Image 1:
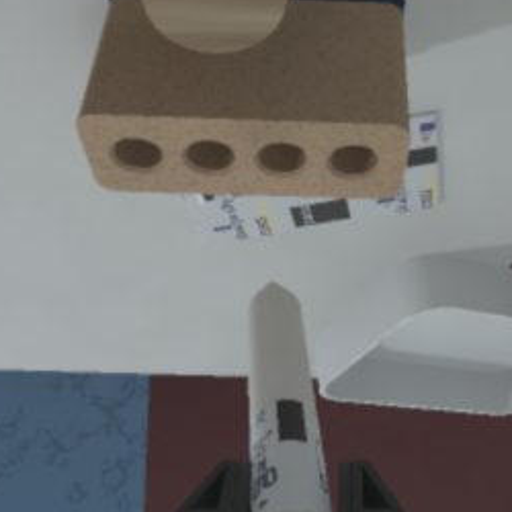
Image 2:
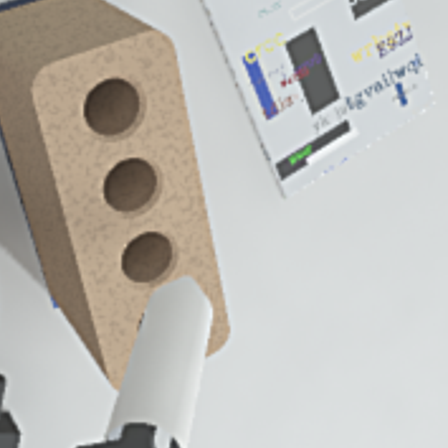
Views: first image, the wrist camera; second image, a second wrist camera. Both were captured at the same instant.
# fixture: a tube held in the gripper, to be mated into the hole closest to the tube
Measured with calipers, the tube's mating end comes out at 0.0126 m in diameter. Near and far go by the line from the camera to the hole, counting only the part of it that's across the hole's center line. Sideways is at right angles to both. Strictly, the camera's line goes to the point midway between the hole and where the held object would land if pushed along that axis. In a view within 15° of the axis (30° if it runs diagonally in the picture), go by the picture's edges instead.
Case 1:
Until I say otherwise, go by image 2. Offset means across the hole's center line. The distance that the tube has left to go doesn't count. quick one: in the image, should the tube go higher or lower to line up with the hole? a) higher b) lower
a
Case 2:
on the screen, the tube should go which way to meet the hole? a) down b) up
b
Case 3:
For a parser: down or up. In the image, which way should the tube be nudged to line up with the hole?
up
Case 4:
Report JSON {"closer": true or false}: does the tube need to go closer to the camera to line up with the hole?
{"closer": false}
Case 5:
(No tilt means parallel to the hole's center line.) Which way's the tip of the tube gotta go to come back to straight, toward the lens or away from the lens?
Toward
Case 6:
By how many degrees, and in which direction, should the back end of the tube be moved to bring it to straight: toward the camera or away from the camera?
22.0°, away from the camera
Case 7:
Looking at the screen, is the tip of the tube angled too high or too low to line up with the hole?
Too high
